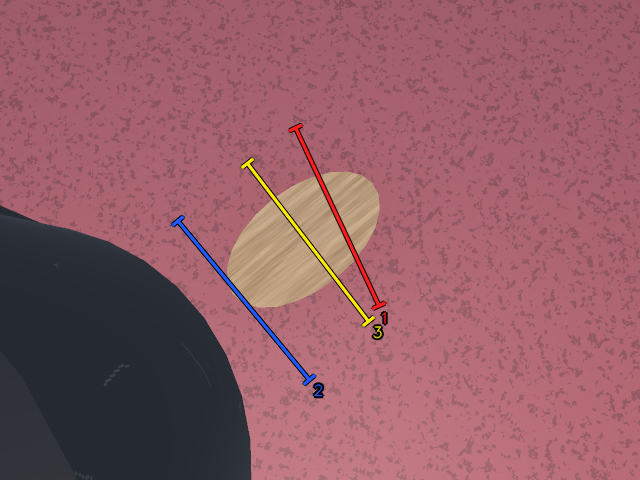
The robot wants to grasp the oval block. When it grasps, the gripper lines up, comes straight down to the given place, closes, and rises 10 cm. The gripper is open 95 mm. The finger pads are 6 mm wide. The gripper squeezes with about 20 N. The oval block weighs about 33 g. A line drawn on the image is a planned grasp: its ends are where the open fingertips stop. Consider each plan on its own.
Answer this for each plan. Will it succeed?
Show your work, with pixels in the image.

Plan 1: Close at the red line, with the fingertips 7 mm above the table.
Open fingertips: (295, 127) and (379, 305)
Way in: clear.
The fingers overlap it by 13 mm from their tips.
Width at the pads: 41 mm
Once gripped, the pads press on it about 20° from head-on.
Weight: about 33 g
Center of mass: (304, 240), 19 mm horizontally from the middle of where it's gripped
The pads can hold that.
Answer: Yes.

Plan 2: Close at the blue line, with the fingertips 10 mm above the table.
Open fingertips: (177, 220) and (309, 379)
Way in: clear.
The fingers overlap it by 9 mm from their tips.
They meet a corner or a slope.
That's too steep for friction to hold.
Answer: No.
